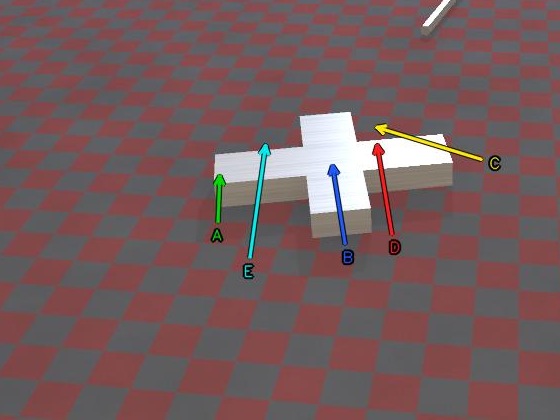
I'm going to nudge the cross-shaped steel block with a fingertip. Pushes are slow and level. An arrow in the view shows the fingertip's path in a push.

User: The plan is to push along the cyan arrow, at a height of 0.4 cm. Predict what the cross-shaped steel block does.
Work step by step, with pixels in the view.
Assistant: The push goes from [250, 257] to [265, 145].
In the view, it goes mostly up.
The center of mass is at [333, 169].
The push's line passes left of the center of mass.
Pushing up, left of the center of mass, turns it clockwise.
Answer: It slides, and turns clockwise by about 50° (seen from above).
